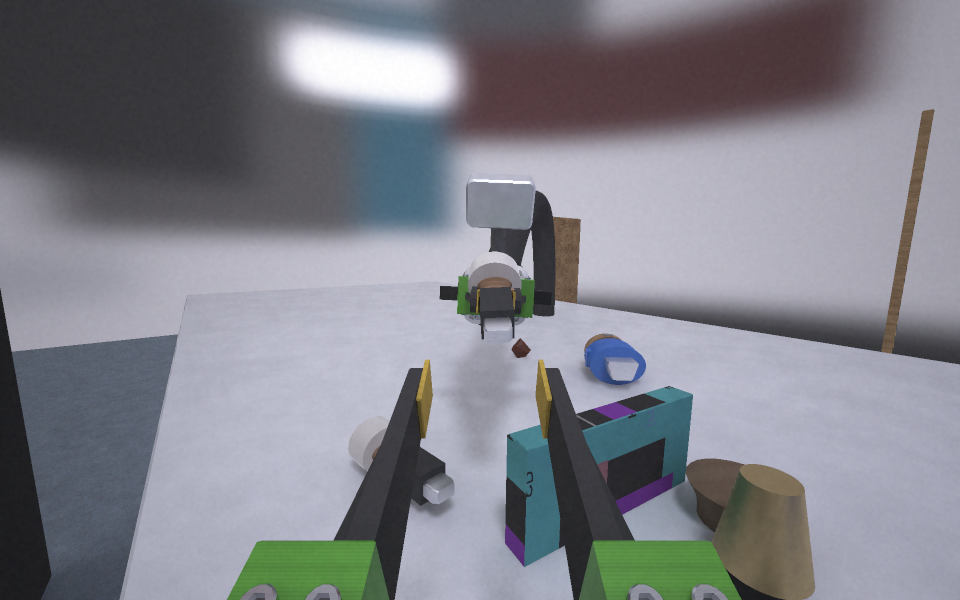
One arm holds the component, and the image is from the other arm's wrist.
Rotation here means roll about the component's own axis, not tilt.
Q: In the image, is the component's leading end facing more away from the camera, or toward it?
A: Toward
